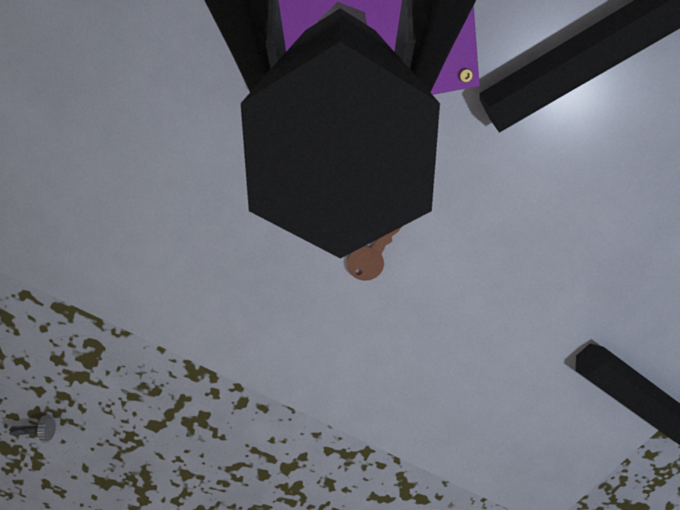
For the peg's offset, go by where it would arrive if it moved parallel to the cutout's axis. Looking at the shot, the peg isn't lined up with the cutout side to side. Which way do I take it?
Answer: Right
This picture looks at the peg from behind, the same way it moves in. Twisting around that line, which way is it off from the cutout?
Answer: Clockwise.
